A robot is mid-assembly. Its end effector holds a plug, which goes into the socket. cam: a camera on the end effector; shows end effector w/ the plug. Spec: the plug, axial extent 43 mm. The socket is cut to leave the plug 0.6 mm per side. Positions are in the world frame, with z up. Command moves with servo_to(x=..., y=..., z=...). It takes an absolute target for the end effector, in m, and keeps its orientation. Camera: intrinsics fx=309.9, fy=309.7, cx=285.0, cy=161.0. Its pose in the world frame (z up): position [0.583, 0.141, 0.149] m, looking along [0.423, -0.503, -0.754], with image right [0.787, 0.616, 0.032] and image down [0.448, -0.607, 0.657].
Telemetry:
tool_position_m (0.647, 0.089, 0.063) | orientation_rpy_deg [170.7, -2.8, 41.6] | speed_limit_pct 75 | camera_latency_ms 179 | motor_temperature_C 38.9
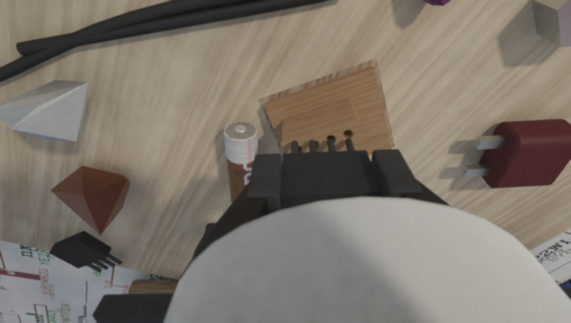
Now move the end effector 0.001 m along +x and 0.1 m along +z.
servo_to(x=0.648, y=0.089, z=0.163)

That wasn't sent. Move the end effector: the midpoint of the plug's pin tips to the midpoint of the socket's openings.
servo_to(x=0.649, y=0.088, z=0.060)

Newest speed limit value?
75%
